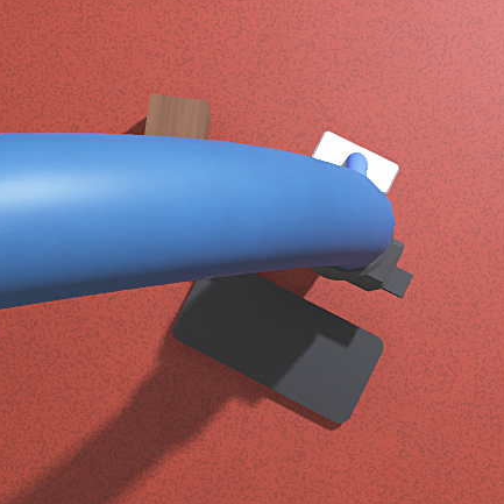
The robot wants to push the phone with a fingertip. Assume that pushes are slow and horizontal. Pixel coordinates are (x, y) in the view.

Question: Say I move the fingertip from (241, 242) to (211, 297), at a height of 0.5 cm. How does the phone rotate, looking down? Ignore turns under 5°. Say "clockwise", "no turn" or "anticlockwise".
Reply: anticlockwise
